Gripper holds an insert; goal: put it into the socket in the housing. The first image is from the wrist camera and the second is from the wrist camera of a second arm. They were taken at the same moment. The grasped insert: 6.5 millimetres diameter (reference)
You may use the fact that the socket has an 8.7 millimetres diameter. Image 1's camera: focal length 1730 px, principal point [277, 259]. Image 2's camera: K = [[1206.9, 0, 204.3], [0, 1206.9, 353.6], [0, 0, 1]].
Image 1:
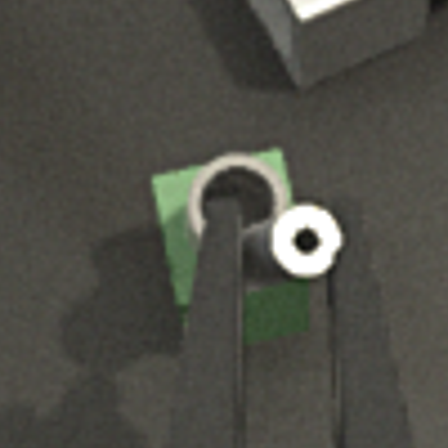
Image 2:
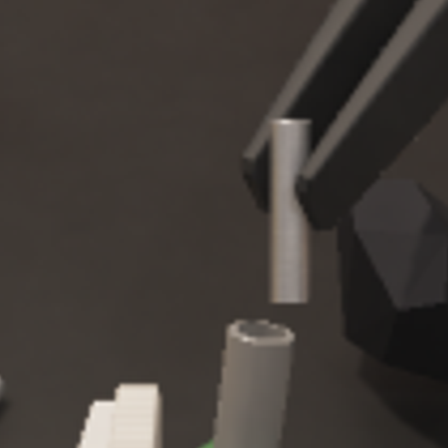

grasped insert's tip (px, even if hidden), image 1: [240, 264]
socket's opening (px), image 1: [238, 204]
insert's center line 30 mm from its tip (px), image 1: [305, 241]
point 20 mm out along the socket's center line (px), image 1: [245, 180]
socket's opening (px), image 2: [261, 331]
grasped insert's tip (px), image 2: [289, 300]
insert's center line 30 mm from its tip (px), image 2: [290, 123]
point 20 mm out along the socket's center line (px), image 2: [277, 215]
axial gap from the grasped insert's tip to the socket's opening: 4.2 mm
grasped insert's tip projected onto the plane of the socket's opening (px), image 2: [286, 324]
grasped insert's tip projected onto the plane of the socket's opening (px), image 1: [239, 267]

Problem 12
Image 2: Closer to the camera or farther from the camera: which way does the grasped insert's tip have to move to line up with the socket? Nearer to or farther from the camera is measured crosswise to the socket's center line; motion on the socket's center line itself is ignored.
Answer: closer

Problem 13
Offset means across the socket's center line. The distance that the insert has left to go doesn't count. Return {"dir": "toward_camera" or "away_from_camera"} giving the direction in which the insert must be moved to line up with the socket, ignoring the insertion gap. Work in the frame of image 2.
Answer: {"dir": "toward_camera"}

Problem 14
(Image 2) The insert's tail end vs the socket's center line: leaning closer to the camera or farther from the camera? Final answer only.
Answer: farther

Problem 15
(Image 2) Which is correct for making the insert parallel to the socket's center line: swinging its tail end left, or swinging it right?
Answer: right

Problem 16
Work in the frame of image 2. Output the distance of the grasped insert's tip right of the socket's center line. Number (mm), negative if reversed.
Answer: 4.0

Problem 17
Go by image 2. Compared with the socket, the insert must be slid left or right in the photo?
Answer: Left

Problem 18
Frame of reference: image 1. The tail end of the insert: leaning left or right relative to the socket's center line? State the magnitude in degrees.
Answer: right, 9 degrees

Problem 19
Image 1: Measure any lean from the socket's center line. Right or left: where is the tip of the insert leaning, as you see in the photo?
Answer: left

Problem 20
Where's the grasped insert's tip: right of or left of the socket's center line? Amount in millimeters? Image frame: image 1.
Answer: right, 0.1 mm
